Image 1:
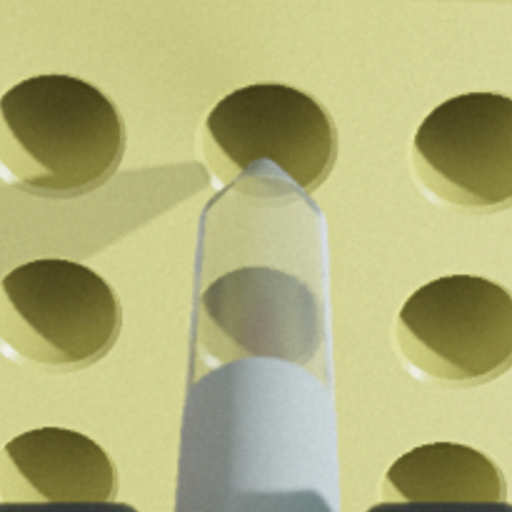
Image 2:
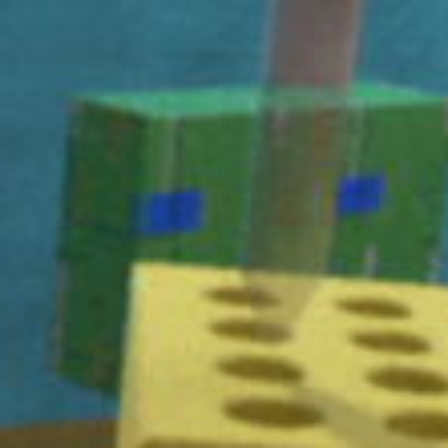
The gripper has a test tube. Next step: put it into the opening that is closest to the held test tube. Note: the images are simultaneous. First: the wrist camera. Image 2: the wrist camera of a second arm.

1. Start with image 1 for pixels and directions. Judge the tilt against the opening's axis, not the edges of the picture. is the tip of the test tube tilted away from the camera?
no
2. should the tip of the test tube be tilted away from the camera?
yes
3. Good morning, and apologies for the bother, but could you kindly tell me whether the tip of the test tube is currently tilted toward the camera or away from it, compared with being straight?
Toward
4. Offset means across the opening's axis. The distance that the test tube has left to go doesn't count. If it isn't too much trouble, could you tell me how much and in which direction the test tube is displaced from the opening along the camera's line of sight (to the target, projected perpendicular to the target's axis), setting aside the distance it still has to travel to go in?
1 mm away from the camera
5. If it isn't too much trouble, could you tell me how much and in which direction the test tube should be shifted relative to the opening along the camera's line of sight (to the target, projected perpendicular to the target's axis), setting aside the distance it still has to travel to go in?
1 mm toward the camera
